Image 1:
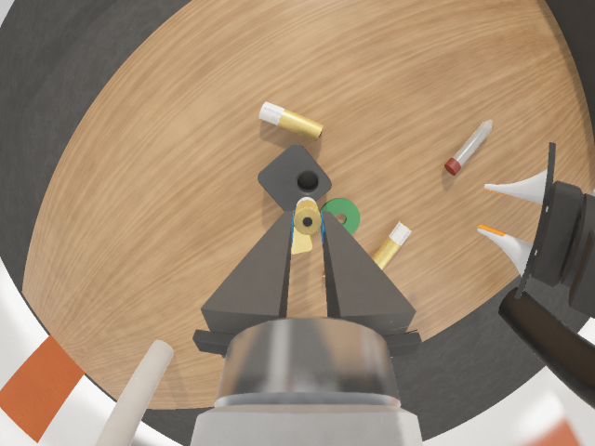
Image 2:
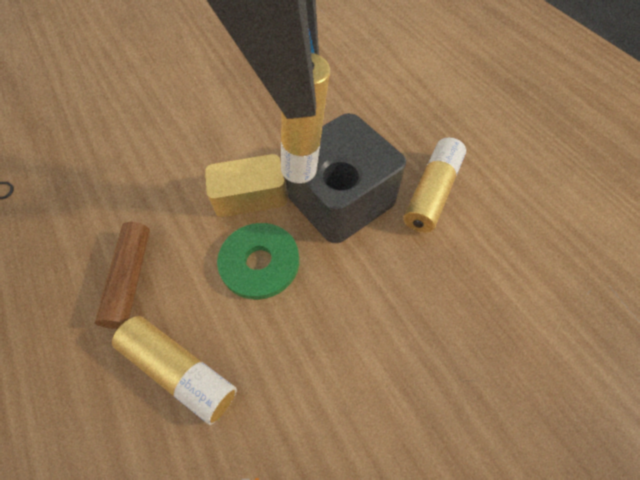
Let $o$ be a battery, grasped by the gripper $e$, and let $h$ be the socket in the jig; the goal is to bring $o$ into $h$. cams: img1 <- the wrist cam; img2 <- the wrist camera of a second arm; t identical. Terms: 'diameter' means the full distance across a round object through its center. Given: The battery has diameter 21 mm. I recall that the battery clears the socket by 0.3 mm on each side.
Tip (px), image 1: (306, 207)
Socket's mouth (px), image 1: (307, 182)
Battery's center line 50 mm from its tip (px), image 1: (307, 216)
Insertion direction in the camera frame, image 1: [0.04, -0.33, 0.94]
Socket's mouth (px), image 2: (340, 173)
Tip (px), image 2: (298, 169)
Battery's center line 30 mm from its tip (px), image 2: (301, 132)
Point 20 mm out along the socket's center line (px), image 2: (341, 150)
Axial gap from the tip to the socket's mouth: 2 mm
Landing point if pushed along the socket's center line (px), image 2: (298, 171)
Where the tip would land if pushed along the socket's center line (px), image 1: (306, 206)
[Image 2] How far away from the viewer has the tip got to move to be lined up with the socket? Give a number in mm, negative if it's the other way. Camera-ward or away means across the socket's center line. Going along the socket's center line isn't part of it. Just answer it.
-3
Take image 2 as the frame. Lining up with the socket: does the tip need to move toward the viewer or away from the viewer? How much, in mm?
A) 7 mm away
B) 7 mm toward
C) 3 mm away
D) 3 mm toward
D
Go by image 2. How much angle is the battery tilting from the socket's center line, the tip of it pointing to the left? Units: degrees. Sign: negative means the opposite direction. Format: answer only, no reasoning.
6
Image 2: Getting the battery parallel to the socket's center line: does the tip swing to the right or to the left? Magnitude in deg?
Right, 6 degrees
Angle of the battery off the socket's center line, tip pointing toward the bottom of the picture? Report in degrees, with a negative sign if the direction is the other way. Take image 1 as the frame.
7
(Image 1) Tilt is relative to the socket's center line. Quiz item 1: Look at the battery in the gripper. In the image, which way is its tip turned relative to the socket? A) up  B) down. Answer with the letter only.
B
